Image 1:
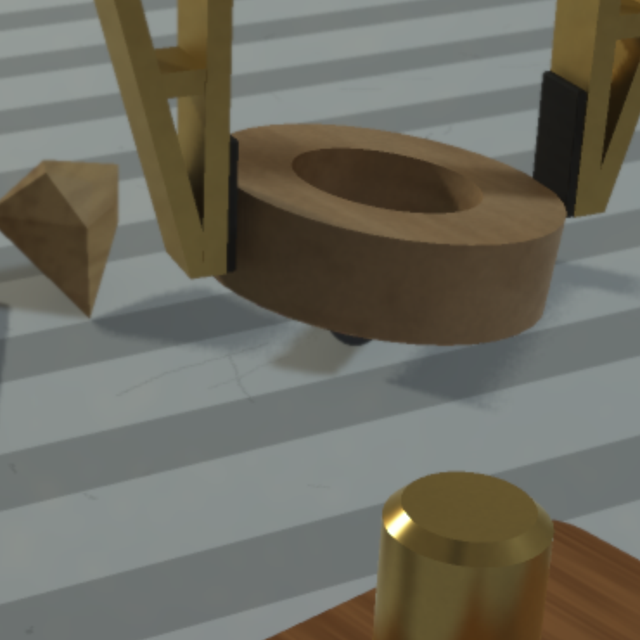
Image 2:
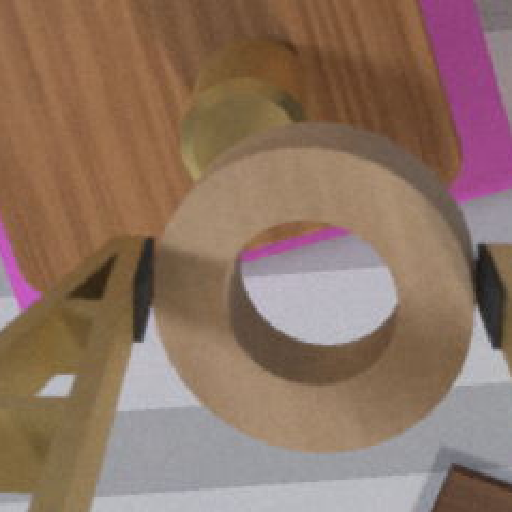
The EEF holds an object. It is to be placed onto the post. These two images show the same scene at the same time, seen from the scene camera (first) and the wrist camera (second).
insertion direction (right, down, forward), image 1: [0.00, 0.91, 0.41]
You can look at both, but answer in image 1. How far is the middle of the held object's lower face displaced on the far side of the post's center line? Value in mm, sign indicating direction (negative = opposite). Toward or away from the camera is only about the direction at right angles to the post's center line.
1
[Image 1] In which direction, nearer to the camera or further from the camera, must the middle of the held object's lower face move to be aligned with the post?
nearer
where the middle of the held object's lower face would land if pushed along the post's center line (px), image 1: (353, 490)
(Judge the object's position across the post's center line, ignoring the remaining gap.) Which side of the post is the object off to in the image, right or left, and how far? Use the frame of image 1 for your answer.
Left, 13 mm
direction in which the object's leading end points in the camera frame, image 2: [0.17, -0.20, 0.96]
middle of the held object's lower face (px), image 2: (321, 267)
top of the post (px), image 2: (245, 145)
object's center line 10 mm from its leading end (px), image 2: (311, 300)
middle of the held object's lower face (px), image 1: (368, 273)
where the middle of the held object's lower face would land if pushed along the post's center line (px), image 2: (320, 194)
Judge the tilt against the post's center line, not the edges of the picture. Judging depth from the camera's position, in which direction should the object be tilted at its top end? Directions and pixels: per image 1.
Toward the camera's position
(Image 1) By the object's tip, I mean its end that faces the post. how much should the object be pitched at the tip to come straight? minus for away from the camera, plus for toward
-4°
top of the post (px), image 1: (468, 505)
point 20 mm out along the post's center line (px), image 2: (237, 190)
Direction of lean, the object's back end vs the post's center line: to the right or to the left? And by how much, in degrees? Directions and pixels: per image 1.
right, 6 degrees
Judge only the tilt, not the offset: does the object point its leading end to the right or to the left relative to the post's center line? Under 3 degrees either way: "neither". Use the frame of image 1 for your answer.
left
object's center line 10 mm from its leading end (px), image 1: (385, 188)
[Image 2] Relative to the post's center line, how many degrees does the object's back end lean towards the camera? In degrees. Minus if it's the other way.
-1
